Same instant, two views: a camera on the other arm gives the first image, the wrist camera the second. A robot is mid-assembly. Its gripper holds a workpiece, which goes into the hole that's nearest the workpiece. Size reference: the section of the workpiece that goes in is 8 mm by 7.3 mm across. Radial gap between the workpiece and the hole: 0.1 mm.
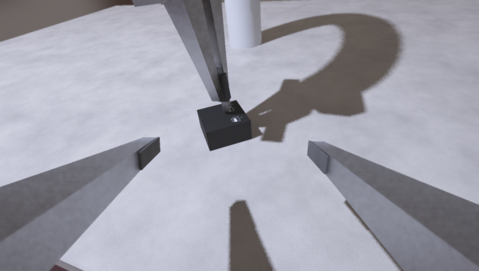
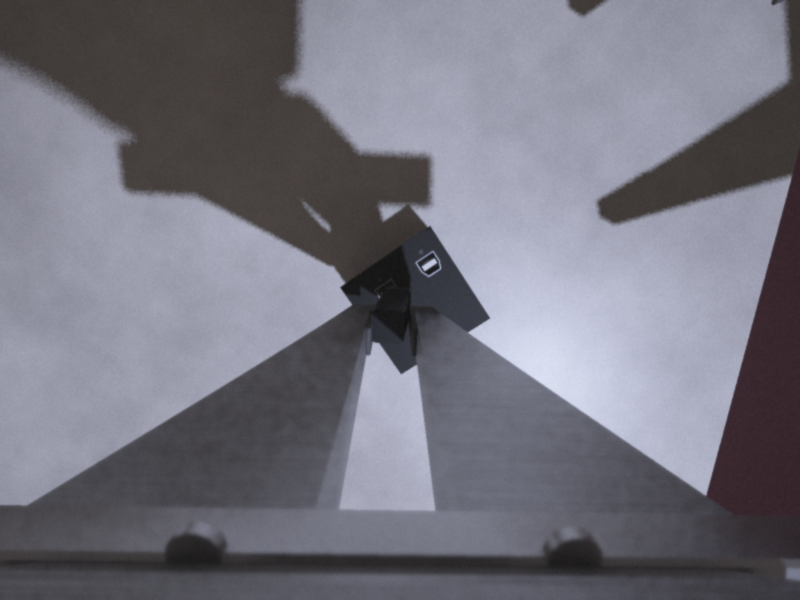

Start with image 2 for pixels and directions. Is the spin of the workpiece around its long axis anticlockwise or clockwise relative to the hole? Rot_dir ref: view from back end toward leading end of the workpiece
Clockwise
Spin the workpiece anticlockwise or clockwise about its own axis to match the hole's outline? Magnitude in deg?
Anticlockwise, 36 deg
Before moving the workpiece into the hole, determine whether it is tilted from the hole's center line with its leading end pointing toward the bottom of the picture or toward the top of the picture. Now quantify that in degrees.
Up, 6 deg
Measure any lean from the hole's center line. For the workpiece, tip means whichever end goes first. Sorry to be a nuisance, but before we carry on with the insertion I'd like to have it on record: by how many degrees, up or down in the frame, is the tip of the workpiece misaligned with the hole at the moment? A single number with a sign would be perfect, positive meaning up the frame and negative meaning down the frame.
+6°
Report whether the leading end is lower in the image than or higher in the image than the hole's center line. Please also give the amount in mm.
Lower, 0.7 mm
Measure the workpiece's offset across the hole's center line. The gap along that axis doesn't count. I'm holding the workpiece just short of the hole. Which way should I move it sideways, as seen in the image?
Left.
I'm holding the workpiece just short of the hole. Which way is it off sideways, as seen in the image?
Right.
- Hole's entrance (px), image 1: [229, 109]
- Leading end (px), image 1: [227, 109]
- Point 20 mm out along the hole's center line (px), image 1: [227, 93]
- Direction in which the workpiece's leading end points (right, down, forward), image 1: [0.16, 0.83, 0.54]
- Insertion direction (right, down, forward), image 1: [0.09, 0.78, 0.62]
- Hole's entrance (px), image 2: [388, 292]
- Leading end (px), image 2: [400, 295]
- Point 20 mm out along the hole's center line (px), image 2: [384, 300]
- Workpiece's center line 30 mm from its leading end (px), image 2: [391, 317]
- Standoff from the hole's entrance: 3.0 mm
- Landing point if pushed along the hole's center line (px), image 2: [400, 294]
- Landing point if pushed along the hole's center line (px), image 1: [227, 112]
